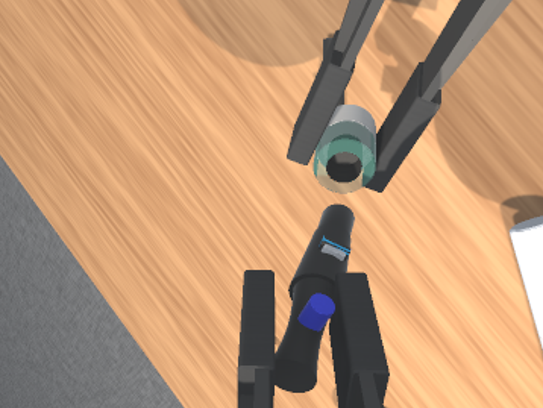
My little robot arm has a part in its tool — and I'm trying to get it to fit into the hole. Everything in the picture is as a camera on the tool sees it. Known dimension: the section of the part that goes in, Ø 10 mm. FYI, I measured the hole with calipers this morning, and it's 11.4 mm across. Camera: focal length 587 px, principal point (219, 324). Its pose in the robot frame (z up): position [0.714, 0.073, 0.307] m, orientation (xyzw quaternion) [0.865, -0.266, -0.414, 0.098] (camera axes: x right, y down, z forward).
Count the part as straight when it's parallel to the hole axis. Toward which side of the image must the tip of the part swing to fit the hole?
Left
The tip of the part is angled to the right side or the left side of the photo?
It is angled to the right side.
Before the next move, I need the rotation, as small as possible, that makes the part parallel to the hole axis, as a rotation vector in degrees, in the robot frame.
[5, 4, 2]
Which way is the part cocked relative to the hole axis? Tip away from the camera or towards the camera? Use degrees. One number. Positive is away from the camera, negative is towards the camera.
0.0
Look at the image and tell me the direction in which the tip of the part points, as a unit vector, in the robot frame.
[-0.07, 0.46, -0.89]
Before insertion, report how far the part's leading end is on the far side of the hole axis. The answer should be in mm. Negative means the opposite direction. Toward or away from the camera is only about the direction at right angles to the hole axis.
5.2
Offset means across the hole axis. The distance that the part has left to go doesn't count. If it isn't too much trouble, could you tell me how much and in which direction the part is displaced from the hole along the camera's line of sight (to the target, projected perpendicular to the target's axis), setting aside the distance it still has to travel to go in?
5.2 mm away from the camera
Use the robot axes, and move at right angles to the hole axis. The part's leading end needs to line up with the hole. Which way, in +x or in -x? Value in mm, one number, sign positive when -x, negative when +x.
-4.3
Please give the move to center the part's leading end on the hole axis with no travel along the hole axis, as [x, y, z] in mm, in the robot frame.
[4.3, 2.7, 1.0]
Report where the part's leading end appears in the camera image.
(338, 217)
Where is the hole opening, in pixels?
(344, 167)
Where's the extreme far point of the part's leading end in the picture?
(337, 229)
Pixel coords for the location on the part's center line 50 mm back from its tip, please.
(304, 332)
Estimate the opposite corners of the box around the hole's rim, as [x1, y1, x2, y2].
[326, 151, 362, 183]
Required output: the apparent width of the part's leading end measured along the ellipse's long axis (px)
31 px
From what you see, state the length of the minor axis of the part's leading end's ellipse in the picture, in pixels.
25 px
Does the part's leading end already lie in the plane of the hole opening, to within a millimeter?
no
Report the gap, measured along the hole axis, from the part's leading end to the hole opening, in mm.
19.6 mm
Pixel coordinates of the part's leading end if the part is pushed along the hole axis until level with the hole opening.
(341, 181)
